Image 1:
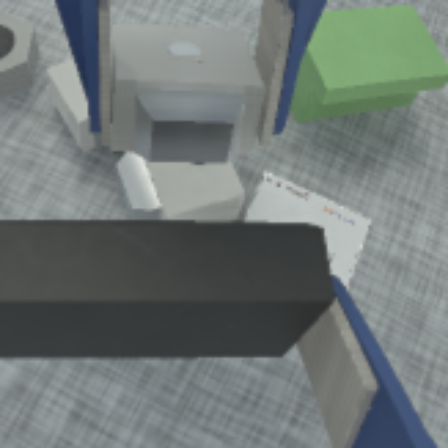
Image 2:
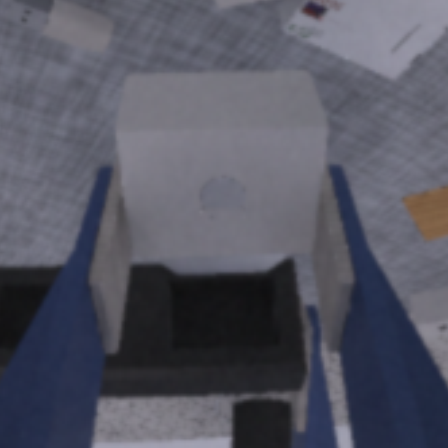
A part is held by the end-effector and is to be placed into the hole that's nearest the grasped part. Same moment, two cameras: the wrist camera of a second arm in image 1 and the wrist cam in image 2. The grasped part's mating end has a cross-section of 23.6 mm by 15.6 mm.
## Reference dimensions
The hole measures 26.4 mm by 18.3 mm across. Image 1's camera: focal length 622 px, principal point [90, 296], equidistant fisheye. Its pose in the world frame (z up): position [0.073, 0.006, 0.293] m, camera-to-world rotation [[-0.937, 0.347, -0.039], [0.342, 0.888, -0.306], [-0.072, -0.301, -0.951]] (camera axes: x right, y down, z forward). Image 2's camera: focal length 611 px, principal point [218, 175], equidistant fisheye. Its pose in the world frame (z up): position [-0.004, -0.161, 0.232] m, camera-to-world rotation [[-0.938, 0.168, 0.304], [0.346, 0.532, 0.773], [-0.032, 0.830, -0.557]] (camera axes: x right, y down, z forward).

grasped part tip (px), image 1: [190, 142]
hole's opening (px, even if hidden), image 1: [203, 256]
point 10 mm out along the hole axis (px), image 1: [199, 212]
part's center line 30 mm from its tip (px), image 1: [178, 71]
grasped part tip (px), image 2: [221, 253]
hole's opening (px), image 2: [222, 312]
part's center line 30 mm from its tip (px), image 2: [220, 127]
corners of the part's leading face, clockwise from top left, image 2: [178, 235], [261, 233], [266, 271], [177, 274]
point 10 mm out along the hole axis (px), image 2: [222, 293]
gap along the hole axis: 27.7 mm
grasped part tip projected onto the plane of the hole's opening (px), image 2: [221, 312]
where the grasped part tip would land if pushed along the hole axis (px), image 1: [201, 256]
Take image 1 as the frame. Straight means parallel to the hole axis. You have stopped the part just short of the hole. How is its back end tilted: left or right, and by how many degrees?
Left, 2°
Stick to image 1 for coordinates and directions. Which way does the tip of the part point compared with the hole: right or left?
Right
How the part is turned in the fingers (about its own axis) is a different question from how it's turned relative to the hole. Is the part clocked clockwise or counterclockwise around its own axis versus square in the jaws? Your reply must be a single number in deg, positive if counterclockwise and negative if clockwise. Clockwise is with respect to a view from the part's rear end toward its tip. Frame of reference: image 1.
2
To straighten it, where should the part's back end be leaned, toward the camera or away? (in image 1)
It should be leaned toward the camera.
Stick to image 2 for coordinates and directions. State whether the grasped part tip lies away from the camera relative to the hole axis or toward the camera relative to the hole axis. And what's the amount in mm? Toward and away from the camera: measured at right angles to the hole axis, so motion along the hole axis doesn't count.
toward, 0.1 mm
